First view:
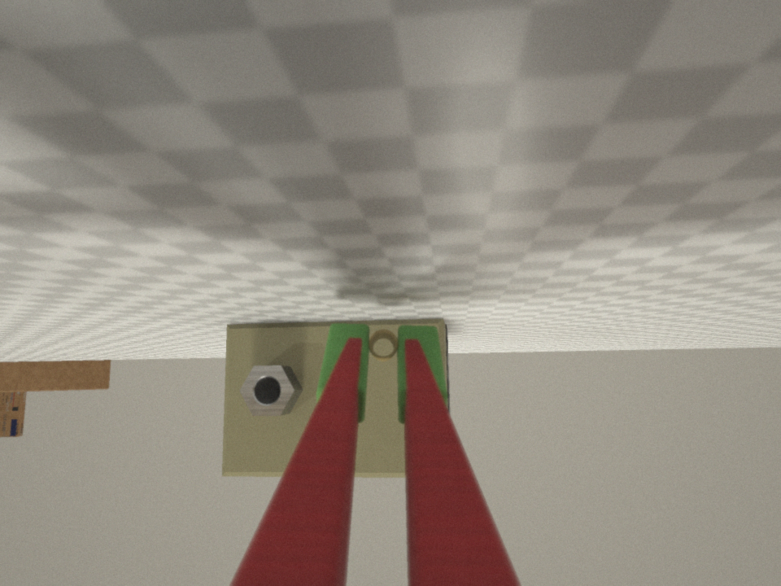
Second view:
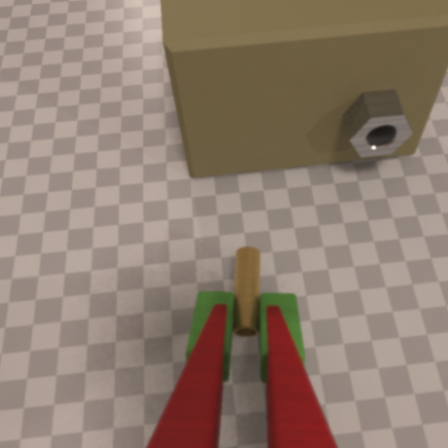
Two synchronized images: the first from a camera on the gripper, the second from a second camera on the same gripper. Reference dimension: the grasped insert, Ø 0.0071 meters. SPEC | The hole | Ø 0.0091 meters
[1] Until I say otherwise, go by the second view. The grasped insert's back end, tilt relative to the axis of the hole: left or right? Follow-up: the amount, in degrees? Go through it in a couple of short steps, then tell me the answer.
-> Leading end at (248, 252)
20 mm back along its center line: (246, 317)
If it were straight, that would be at (256, 317)
The difference has a component of 9.7 px left
At about 3.7 px/mm, that's 9.7 / 3.7 = 2.6 mm
Its back end leans asin(2.6 / 20) = 7° that way, so its leading end points right
So: 7° left

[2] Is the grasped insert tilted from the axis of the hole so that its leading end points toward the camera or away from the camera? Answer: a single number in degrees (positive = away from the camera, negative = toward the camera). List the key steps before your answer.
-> Leading end at (248, 252)
20 mm back along its center line: (246, 317)
If it were straight, that would be at (256, 317)
The difference has a component of 1.4 px toward the camera
At about 1.61 px/mm, that's 1.4 / 1.61 = 0.9 mm
Its back end leans asin(0.9 / 20) = 3° that way, so its leading end points away from the camera
So: 3

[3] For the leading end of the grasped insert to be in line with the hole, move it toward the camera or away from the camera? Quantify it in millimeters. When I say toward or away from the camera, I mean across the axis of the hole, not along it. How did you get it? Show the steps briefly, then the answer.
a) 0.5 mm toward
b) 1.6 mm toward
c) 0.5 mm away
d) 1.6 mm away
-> The second view: leading end at (248, 252), hole at (381, 137)
The first view: leading end at (383, 348), hole at (266, 390)
Let g be the gap along the axis, d the offset away from the second view's camera, and s the offset to the right in the second view
s ≈ -44.7 mm
In the second view it looks 17.3 mm out along the axis: 0.78 g + 0.62 d + 0.11 s = 17.3
In the first view it looks -9.6 mm across the axis (down is positive): -0.98 d + 0.18 s = -9.6
Solving: g = 27.2 mm, d = 1.6 mm
So: b

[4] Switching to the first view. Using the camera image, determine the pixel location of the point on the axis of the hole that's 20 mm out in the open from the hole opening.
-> (243, 391)

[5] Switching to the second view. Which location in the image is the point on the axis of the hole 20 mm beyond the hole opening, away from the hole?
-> (399, 191)

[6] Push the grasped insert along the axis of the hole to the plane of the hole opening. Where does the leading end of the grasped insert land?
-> (237, 177)

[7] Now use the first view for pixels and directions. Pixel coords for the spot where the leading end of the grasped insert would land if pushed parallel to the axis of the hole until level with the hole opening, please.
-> (394, 353)
